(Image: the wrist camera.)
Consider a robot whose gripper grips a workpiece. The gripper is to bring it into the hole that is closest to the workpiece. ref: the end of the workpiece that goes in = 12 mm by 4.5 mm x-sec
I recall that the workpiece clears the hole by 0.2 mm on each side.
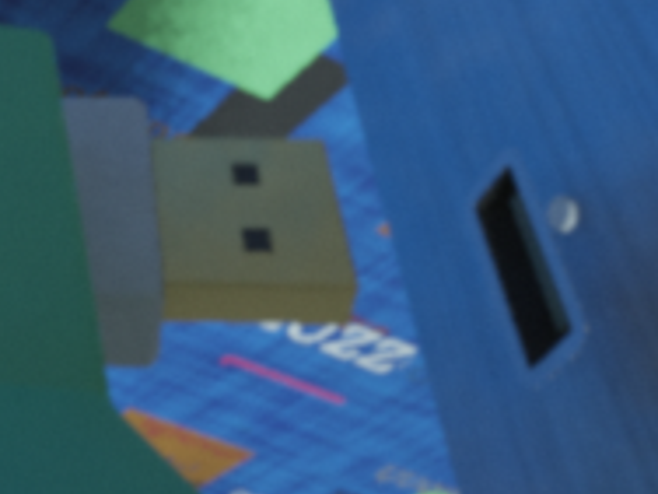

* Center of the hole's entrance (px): (519,262)
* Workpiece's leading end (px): (336,228)
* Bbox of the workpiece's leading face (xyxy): [315, 136, 361, 328]
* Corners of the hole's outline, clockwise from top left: (509,161), (575,331), (530,373), (473,205)
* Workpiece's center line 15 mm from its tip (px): (107,225)
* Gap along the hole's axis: 10 mm
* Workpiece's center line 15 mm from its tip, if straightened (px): (116,186)
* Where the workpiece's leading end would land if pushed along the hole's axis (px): (480,255)
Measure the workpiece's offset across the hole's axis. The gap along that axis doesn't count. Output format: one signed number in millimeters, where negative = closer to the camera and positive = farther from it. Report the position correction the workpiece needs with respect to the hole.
-4
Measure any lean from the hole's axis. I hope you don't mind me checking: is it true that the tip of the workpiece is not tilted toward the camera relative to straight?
No
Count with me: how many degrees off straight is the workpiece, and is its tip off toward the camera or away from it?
12 degrees, toward the camera.
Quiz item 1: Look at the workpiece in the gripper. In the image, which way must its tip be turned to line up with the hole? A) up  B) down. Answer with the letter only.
B
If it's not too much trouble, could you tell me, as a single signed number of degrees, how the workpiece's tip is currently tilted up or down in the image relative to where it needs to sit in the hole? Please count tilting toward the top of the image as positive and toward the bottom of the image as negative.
+10°
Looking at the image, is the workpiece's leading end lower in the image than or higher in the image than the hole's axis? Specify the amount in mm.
0 mm
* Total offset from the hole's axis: 4 mm
